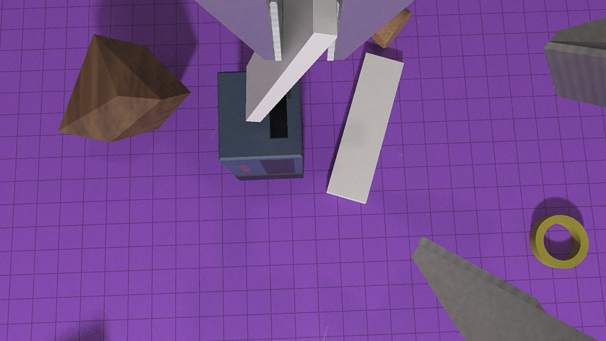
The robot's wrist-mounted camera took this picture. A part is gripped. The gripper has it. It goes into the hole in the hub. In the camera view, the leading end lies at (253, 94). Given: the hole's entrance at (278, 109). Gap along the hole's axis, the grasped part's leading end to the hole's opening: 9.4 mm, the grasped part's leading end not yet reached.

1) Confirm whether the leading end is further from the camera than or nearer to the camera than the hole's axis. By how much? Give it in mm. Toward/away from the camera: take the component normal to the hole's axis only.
Further, 5.9 mm
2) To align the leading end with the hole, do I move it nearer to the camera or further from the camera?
Nearer
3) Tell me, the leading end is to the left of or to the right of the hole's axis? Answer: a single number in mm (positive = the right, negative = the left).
-8.0
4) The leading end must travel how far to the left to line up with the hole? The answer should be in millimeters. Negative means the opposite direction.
-8.0
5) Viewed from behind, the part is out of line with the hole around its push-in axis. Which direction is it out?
Clockwise
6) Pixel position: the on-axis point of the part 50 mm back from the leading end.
(286, 44)
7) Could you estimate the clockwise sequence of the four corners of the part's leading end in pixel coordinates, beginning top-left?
(246, 66), (260, 68), (260, 122), (245, 121)
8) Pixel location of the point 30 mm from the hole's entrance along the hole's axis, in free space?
(273, 86)
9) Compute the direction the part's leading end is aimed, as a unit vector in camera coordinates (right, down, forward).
[-0.30, 0.13, 0.94]
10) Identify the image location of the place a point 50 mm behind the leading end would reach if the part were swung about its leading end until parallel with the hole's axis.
(234, 41)
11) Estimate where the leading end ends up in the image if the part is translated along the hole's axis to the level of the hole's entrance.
(255, 101)
